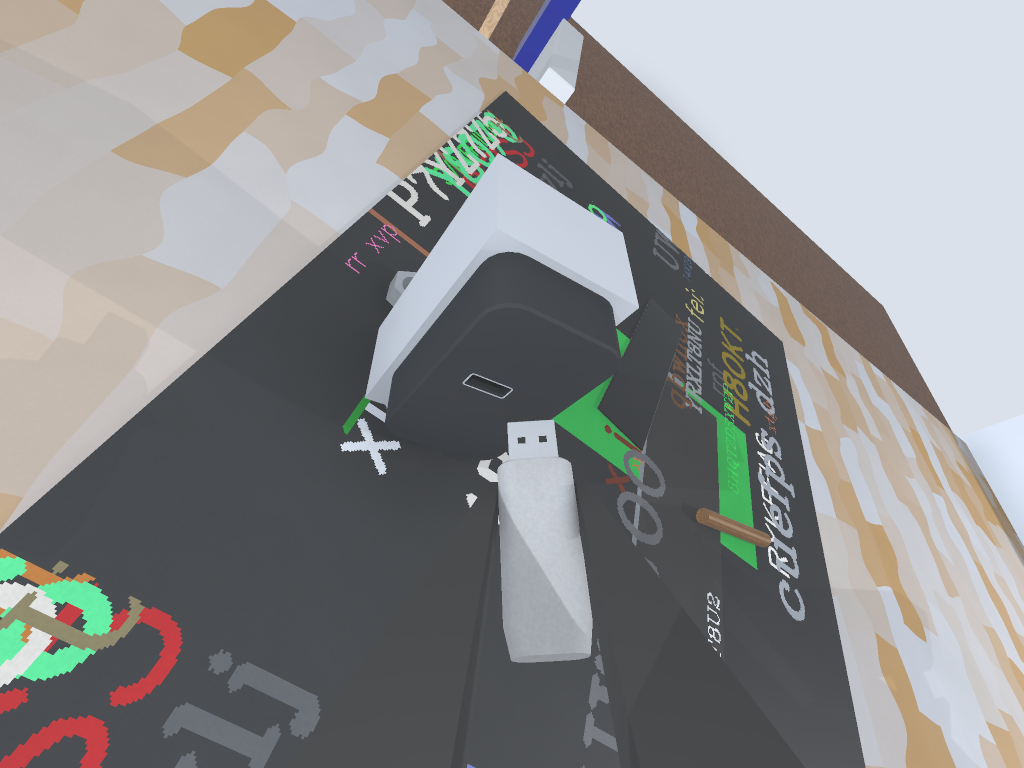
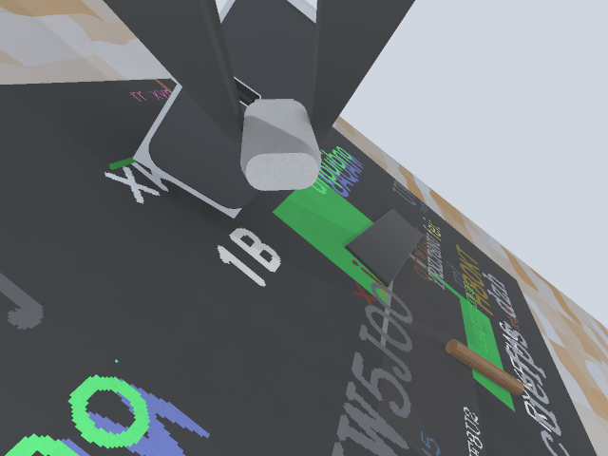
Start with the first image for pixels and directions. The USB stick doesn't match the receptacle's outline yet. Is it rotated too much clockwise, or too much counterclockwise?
It's rotated too much counterclockwise.
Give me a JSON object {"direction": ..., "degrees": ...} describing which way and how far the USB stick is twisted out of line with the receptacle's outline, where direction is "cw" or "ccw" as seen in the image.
{"direction": "ccw", "degrees": 37}
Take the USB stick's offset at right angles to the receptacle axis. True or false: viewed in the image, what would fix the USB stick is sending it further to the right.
False
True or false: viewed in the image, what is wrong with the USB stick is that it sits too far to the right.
True
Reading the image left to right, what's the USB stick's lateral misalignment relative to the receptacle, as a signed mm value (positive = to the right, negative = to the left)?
+11.2 mm
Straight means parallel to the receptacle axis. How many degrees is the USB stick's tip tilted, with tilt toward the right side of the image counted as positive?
-2°
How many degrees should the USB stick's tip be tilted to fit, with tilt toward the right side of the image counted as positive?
2°
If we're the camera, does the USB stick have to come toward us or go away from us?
toward us
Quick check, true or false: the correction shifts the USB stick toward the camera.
True
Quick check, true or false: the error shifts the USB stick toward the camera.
False
